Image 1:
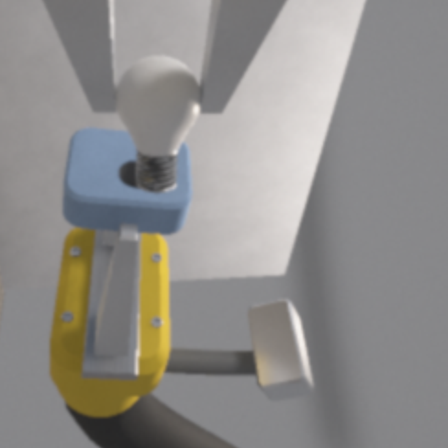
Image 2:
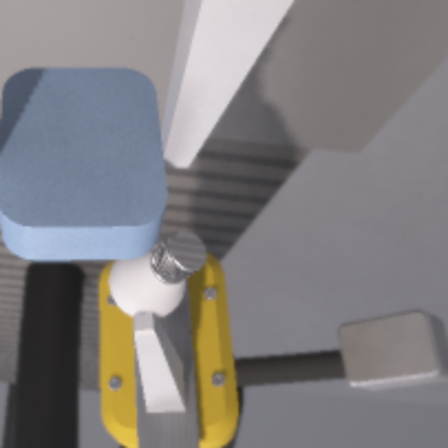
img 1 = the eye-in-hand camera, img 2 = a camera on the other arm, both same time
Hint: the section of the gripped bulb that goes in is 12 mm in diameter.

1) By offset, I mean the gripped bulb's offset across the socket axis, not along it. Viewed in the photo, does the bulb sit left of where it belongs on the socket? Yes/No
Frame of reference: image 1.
No
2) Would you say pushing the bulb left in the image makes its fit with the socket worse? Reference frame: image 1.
No
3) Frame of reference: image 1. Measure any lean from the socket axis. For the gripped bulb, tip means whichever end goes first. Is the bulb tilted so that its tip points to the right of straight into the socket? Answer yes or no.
yes
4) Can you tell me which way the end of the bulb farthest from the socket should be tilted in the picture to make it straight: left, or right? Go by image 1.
Right
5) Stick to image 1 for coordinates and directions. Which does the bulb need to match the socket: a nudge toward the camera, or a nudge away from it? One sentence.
It needs a nudge away from the camera.
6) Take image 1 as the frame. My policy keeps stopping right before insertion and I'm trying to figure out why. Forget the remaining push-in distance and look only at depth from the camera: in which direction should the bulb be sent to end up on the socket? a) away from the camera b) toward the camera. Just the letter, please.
a
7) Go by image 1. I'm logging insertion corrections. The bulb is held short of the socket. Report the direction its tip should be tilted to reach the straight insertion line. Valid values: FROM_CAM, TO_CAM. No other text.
FROM_CAM
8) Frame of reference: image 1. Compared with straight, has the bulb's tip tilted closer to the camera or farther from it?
Closer to the camera.
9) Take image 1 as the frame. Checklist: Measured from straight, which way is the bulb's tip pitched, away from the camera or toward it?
The tip is pitched 18° toward the camera.
